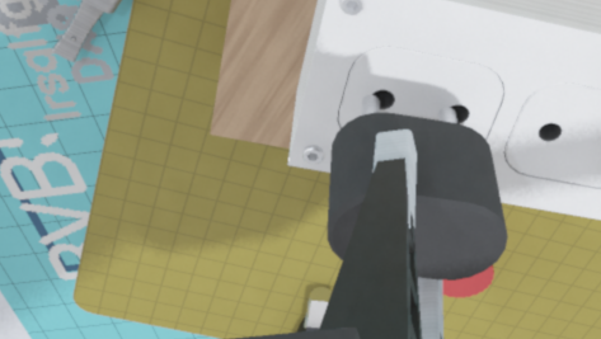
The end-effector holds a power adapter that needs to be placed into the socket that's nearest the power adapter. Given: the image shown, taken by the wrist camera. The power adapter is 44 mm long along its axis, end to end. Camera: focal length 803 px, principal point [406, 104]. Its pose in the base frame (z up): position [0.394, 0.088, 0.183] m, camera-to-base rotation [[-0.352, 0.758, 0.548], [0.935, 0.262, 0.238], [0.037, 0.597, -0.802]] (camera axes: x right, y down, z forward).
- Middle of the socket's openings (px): [420, 107]
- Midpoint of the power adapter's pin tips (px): [408, 107]
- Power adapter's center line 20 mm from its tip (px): [412, 161]
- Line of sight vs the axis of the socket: 37 deg
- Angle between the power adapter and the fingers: 4 deg
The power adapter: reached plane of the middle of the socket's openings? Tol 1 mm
Yes
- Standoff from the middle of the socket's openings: 1 mm
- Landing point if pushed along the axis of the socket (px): [408, 105]
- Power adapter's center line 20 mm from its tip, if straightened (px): [412, 161]
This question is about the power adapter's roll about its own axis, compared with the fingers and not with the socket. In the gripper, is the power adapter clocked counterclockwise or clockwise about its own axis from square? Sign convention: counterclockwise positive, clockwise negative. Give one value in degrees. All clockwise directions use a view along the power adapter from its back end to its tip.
-23
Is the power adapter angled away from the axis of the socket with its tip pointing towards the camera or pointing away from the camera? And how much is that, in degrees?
0 deg
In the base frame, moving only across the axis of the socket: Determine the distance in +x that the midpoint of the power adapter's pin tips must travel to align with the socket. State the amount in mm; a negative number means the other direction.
-1
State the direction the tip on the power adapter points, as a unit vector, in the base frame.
[0.00, -0.01, -1.00]
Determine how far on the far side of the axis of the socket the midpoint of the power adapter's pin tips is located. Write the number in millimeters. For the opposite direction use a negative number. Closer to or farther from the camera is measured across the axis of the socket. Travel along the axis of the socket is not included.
-1
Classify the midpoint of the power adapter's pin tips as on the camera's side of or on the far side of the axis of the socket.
Camera's side
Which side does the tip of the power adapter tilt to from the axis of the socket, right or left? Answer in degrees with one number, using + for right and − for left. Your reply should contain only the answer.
0
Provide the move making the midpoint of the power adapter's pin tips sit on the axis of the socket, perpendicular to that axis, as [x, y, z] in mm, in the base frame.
[-0.5, 2.9, 0.0]
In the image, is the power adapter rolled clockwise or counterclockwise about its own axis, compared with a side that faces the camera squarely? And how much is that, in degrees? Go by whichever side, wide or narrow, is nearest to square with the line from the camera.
Clockwise, 16 deg
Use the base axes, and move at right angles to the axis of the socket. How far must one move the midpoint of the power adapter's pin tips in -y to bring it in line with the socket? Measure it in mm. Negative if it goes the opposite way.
-3
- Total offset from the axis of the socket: 3 mm
